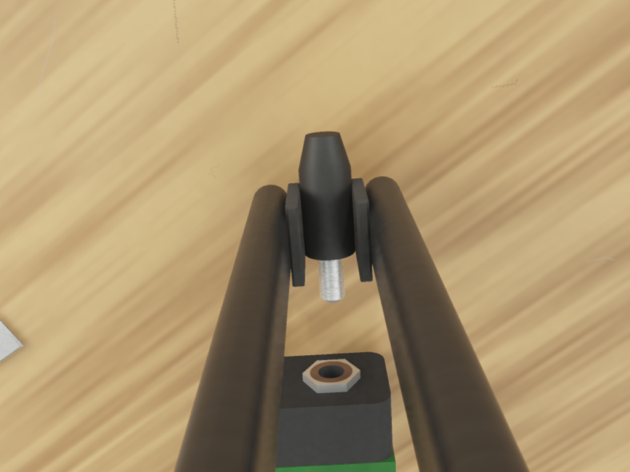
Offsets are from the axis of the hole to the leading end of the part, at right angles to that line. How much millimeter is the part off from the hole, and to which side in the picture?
1.4 mm to the right

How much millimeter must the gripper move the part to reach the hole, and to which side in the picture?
1.4 mm to the left

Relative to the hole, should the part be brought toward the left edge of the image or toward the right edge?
It should be brought toward the left edge.
